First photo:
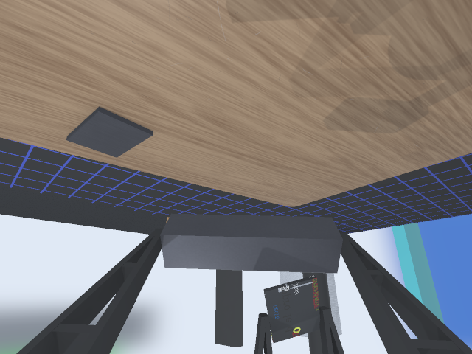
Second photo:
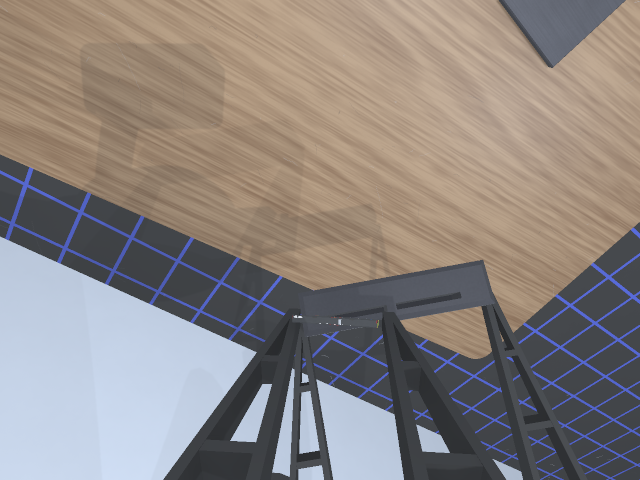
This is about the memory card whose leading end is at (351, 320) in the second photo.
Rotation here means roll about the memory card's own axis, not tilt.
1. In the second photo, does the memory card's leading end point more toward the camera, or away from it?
Away

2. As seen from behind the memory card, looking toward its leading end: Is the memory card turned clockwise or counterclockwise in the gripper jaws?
Clockwise

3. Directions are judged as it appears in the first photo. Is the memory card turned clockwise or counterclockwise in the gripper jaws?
Counterclockwise
